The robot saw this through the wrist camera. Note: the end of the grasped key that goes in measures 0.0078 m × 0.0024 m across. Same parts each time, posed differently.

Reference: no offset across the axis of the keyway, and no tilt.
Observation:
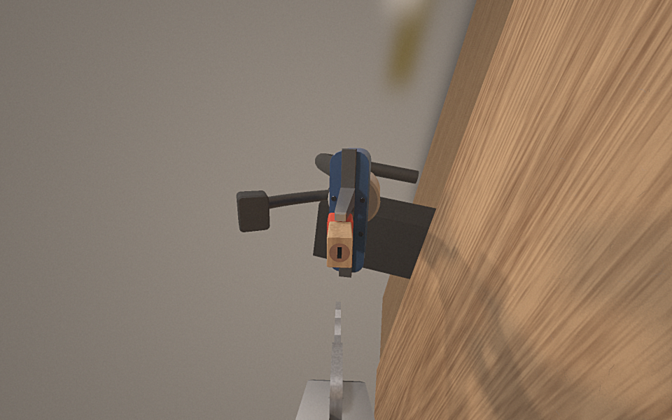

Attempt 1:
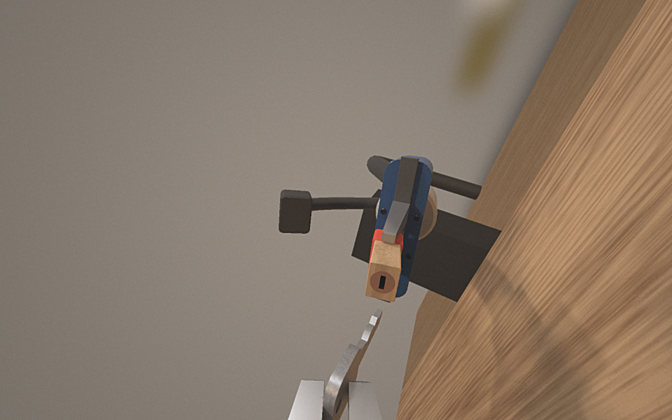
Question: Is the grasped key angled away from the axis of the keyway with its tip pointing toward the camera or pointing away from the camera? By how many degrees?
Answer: 0°

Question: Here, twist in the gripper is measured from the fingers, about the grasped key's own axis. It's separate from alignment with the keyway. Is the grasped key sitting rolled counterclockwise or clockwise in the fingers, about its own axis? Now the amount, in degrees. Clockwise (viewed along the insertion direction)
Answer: clockwise, 5°

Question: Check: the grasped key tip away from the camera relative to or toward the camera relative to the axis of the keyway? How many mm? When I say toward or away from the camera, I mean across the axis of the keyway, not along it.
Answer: toward, 2.1 mm
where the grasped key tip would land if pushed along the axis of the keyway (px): x=383, y=279
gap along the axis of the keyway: 26.7 mm

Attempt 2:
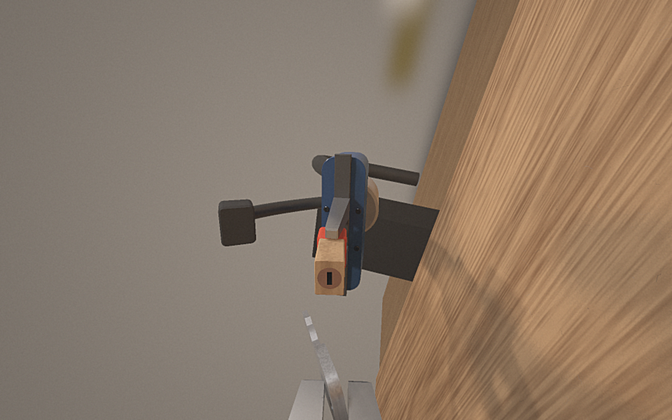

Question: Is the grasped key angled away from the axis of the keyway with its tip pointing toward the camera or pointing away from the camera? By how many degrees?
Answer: away, 8°

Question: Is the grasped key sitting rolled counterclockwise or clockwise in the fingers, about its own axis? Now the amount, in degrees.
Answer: counterclockwise, 11°

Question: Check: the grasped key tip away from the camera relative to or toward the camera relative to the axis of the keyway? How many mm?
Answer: away, 2.1 mm
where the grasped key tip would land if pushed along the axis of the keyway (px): x=311, y=279
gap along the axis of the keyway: 27.6 mm

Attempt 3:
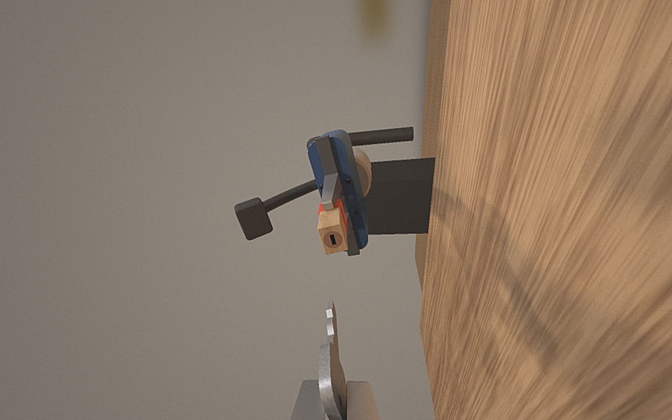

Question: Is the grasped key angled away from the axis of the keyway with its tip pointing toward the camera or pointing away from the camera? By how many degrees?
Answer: away, 5°

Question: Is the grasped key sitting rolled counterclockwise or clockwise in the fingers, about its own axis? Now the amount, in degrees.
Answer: counterclockwise, 18°

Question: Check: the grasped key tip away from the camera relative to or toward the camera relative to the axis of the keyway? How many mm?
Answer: toward, 3.3 mm
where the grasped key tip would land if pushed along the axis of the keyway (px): x=331, y=235
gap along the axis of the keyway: 65.1 mm

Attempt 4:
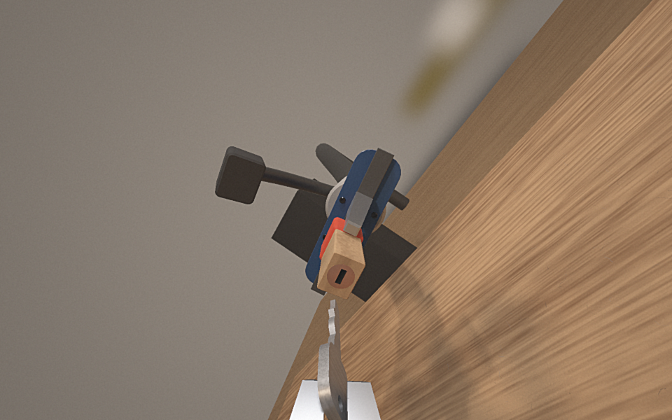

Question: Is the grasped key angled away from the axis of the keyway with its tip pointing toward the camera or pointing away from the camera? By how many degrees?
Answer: toward, 1°

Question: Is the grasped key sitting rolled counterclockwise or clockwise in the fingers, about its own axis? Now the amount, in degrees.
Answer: counterclockwise, 21°

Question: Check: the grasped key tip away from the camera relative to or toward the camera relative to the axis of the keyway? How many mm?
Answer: away, 7.4 mm
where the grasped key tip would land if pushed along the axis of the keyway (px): x=334, y=289
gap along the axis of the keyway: 9.6 mm

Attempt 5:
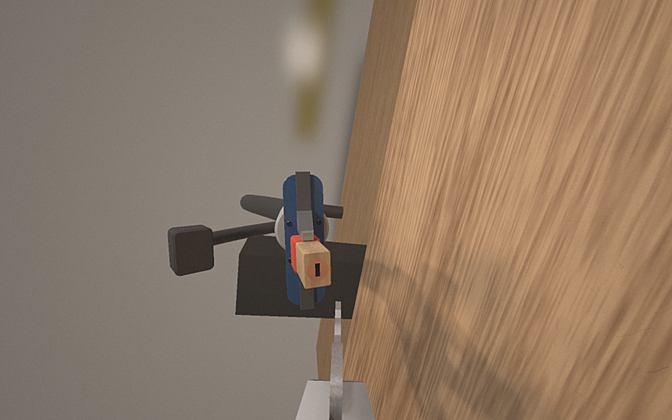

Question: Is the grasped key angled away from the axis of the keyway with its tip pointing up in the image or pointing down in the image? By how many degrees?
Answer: up, 11°

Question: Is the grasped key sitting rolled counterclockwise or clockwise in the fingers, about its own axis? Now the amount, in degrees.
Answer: 0°

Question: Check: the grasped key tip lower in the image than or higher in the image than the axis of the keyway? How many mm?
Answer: lower, 2.3 mm
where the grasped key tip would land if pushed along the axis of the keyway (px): x=317, y=273
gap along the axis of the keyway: 40.4 mm

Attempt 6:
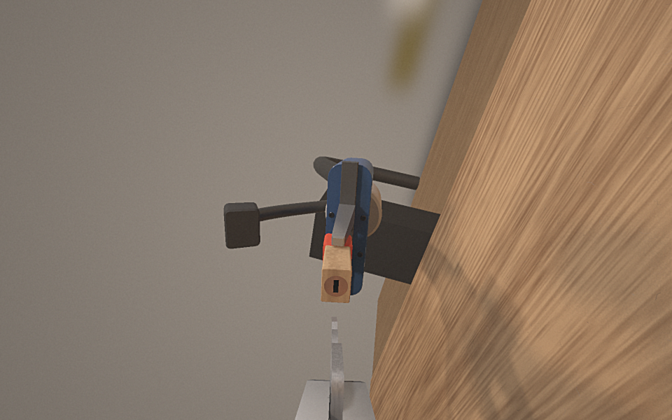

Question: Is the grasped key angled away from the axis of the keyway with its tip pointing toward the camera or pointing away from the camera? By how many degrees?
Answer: away, 12°

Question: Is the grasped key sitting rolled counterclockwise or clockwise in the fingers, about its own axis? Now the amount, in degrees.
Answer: clockwise, 1°

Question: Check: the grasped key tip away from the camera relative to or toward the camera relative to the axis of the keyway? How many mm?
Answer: toward, 0.1 mm
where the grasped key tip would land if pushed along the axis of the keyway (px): x=335, y=286
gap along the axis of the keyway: 26.4 mm

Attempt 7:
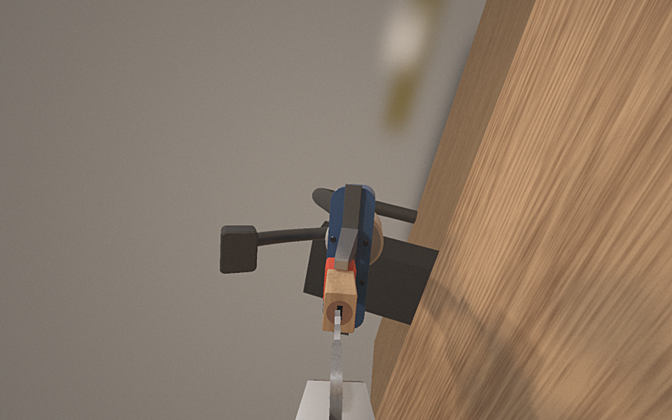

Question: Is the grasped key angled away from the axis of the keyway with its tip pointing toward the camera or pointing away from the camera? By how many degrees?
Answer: toward, 1°

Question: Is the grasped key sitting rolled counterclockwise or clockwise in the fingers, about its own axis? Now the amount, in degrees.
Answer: 0°

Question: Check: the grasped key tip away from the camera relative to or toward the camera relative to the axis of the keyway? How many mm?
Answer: toward, 7.7 mm
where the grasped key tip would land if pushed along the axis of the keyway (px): x=337, y=299
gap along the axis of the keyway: 11.9 mm
